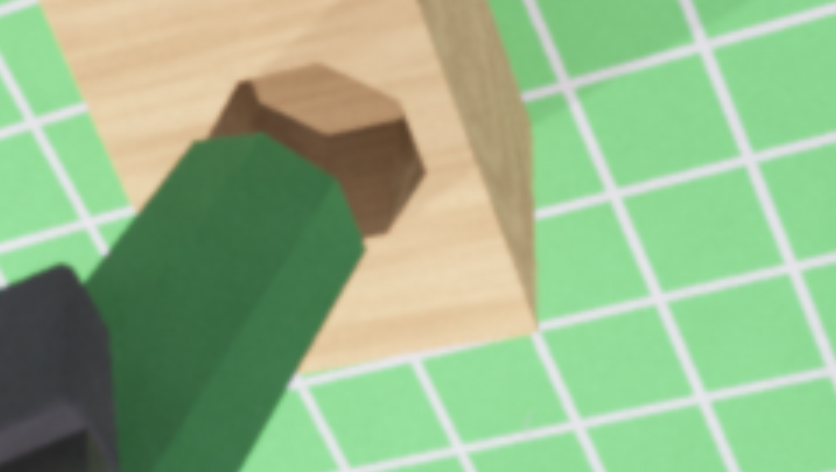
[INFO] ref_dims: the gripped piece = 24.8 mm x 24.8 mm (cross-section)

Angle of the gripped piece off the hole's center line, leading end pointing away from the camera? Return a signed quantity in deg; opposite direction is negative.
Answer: -7

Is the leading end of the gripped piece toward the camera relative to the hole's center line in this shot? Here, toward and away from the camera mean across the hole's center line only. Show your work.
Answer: Leading end at [269, 214], hole at [313, 158]
Gap along the axis ≈ 5.5 mm
Pushed straight in, it lands at [274, 188]
Its miss has a component of 37.4 px away from the camera
Scale that way ≈ 6.52 px/mm
Offset = 37.4 / 6.52 = 5.7 mm
Answer: no

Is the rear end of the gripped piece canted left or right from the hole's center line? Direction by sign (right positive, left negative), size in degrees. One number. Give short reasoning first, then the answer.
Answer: Leading end at [269, 214]
30 mm back along its center line: [159, 378]
If it were straight, that would be at [233, 379]
The difference has a component of 72.9 px left
At about 9.19 px/mm, that's 72.9 / 9.19 = 7.9 mm
Its rear end leans asin(7.9 / 30) = 15° that way, so its leading end points right
Answer: -15

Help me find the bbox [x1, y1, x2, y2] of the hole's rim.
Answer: [207, 65, 422, 247]
